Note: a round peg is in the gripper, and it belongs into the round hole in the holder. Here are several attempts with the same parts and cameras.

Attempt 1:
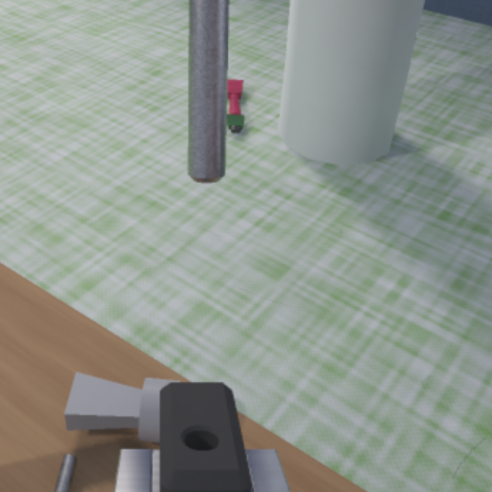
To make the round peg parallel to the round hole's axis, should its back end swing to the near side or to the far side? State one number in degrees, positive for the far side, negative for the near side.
0
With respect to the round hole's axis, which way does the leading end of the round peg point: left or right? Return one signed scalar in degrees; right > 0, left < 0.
0
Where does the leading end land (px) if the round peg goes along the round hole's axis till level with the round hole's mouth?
(201, 437)
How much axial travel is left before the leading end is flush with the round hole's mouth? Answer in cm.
4.54 cm

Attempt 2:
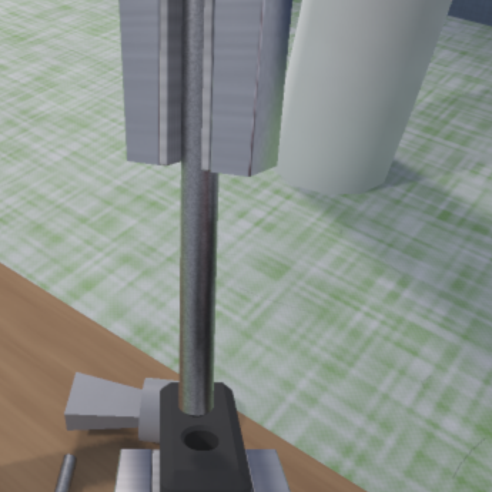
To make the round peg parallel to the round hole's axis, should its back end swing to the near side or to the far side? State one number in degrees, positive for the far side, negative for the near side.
0
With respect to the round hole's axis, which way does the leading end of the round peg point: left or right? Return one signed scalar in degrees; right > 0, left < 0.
0
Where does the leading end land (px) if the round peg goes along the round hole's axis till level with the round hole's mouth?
(195, 441)
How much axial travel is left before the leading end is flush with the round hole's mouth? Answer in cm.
0.60 cm

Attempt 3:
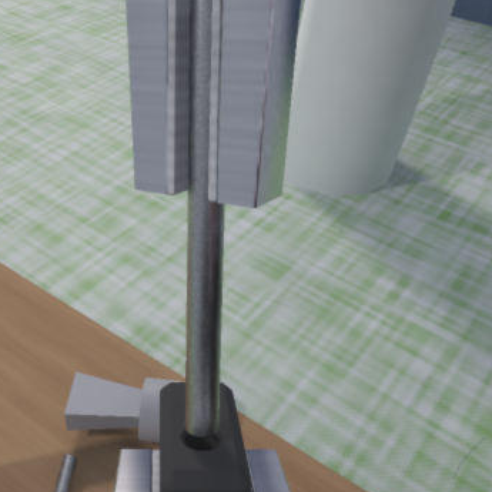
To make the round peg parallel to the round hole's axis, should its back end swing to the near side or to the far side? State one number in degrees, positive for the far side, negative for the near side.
0
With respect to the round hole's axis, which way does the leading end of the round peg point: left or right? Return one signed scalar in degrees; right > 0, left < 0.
0
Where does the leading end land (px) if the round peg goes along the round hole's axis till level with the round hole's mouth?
(201, 437)
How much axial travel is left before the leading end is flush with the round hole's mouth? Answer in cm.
0.12 cm

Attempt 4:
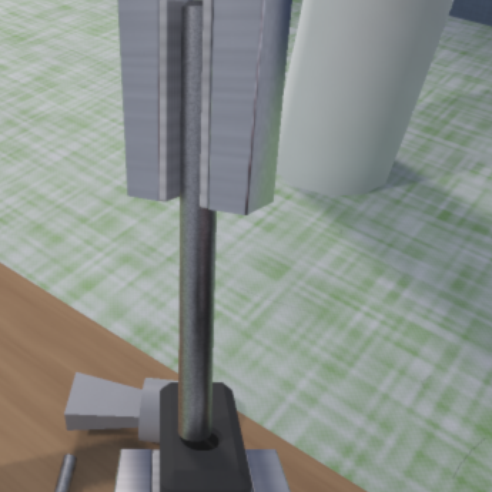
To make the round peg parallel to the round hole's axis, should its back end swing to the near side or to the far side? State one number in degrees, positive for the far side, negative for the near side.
0
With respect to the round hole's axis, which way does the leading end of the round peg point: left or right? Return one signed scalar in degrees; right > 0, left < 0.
0
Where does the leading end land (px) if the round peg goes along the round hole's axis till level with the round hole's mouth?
(194, 436)
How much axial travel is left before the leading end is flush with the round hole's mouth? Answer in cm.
0.01 cm

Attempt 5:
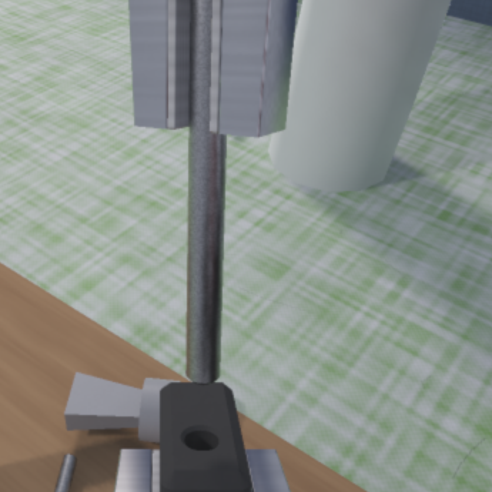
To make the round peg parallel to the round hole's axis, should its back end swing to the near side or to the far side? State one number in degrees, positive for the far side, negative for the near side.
0
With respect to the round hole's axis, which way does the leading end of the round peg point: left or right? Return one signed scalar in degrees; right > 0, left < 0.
0
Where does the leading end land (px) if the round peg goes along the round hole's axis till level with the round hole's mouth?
(201, 437)
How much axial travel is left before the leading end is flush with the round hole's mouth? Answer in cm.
1.12 cm
